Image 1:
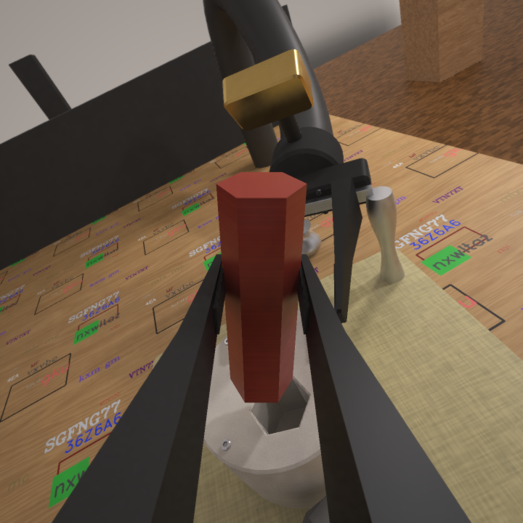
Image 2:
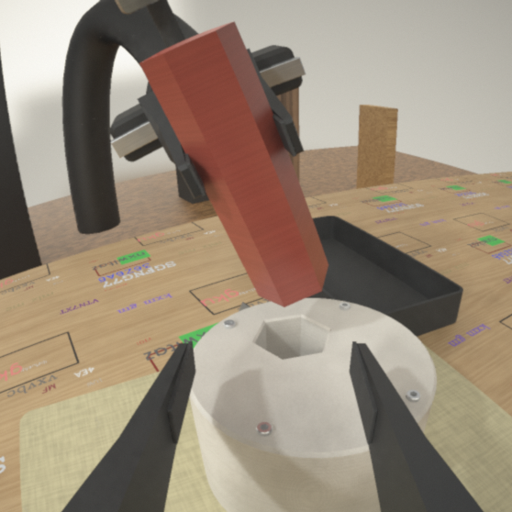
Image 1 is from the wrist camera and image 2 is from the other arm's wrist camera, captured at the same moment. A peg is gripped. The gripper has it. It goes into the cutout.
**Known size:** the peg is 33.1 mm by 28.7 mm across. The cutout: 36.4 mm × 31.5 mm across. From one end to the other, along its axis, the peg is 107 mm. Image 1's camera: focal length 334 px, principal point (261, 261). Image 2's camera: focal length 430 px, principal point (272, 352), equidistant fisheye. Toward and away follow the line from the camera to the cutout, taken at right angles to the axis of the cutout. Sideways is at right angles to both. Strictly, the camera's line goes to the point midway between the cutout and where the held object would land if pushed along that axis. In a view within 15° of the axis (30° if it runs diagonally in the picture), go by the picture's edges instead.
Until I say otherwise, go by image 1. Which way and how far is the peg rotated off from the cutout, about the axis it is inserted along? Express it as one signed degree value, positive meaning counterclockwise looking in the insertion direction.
-2°

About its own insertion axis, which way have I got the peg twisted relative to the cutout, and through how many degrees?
Clockwise, through 2 degrees.

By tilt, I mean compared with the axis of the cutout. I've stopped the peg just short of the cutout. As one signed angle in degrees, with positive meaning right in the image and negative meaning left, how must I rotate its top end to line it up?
-21°

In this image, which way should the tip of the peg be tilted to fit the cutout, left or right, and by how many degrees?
Right, 21 degrees
